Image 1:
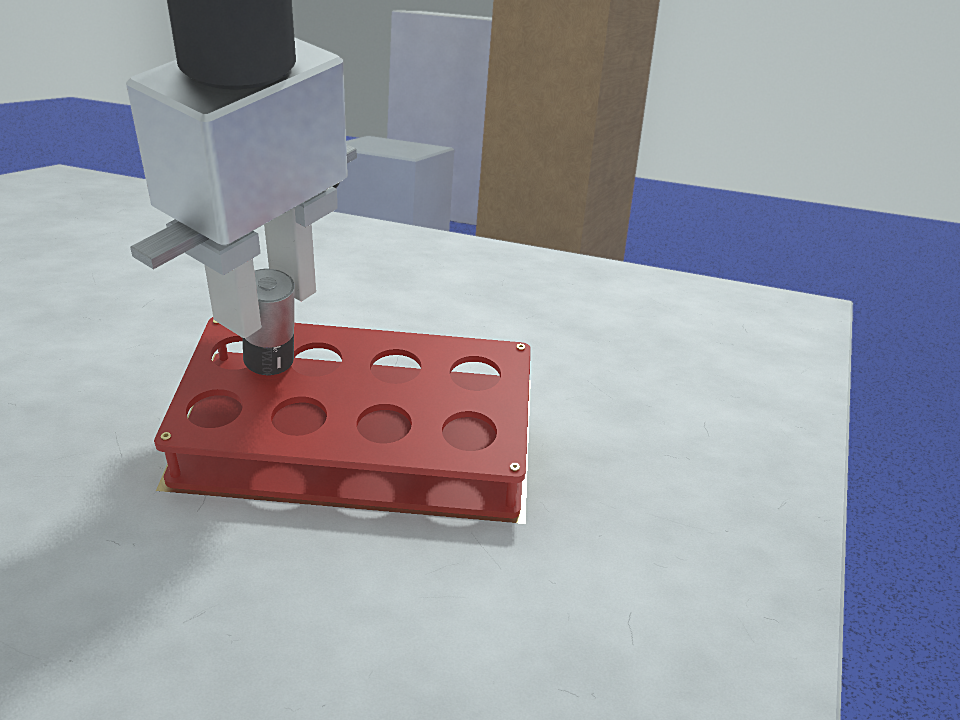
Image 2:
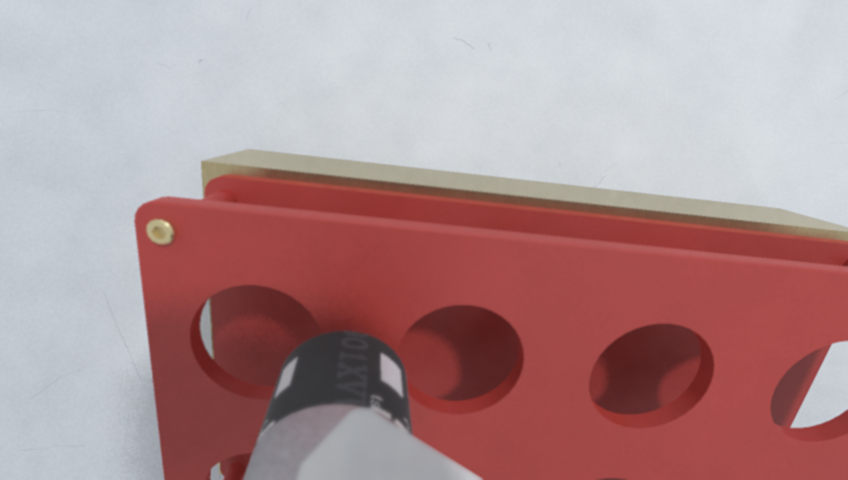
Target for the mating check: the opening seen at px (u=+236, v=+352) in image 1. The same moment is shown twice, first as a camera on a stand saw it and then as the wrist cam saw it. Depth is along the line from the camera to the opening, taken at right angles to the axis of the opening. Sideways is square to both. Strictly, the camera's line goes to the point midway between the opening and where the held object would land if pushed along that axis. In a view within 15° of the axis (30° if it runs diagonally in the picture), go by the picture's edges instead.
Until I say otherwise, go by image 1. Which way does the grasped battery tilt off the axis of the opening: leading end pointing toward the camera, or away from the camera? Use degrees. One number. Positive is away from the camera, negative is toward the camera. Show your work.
Leading end at [268, 358]
50 mm back along its center line: [267, 284]
If it were straight, that would be at [258, 281]
The difference has a component of 3.4 px toward the camera
At about 1.23 px/mm, that's 3.4 / 1.23 = 2.8 mm
Its tail end leans asin(2.8 / 50) = 3° that way, so its leading end points away from the camera
Answer: +3
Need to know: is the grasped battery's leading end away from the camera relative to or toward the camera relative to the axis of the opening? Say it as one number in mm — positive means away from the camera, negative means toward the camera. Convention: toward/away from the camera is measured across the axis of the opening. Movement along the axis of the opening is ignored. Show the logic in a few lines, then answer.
Image 1: leading end at [268, 358], opening at [236, 352]
Image 2: leading end at [344, 383], opening at [257, 345]
Let g be the gap along the axis, d the offset away from image 1's camera, and s the offset to the right in image 1
s ≈ 15.6 mm
In image 1 it looks -5.6 mm out along the axis: 0.76 g + 0.65 d - 0.01 s = -5.6
In image 2 it looks -1.4 mm out along the axis: 0.62 g - 0.53 d - 0.58 s = -1.4
Solving: g = 2.6 mm, d = -11.4 mm
Answer: -11.4
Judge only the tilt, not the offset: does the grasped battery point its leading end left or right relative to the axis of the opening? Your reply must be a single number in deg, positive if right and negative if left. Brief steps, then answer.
Leading end at [268, 358]
50 mm back along its center line: [267, 284]
If it were straight, that would be at [258, 281]
The difference has a component of 8.2 px right
At about 2.1 px/mm, that's 8.2 / 2.1 = 3.9 mm
Its tail end leans asin(3.9 / 50) = 4° that way, so its leading end points left
Answer: -4
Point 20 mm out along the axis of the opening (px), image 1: [232, 323]
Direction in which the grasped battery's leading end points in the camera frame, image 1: [-0.15, 0.72, 0.68]
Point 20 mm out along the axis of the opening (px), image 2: [211, 415]
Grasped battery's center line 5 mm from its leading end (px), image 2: [342, 400]
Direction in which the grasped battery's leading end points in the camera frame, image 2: [-0.11, -0.35, 0.93]
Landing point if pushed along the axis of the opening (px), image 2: [346, 375]
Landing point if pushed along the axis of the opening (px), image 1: [269, 362]
